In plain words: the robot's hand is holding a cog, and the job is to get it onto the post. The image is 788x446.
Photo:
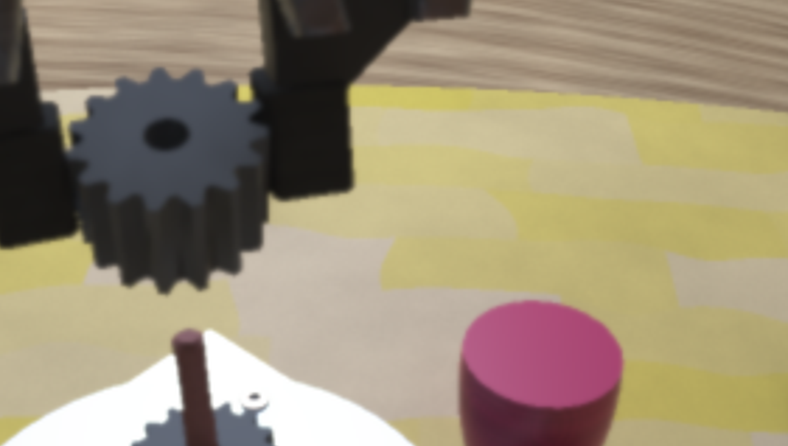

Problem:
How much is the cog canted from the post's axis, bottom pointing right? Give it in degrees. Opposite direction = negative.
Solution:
-0.9

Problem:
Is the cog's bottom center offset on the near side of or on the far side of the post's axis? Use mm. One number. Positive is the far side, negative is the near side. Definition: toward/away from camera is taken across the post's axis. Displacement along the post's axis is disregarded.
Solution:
-4

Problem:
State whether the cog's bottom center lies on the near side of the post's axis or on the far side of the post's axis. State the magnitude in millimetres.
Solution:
4 mm to the near side

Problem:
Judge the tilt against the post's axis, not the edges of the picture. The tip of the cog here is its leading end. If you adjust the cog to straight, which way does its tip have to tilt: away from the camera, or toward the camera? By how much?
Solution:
Toward the camera, 14.7 degrees

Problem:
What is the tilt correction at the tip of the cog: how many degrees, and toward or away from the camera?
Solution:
14.7° toward the camera
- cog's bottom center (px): (174,221)
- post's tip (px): (188,335)
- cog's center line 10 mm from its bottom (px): (169,169)
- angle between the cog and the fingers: 26.8°
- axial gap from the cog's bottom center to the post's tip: 23 mm
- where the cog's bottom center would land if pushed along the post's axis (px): (191,354)
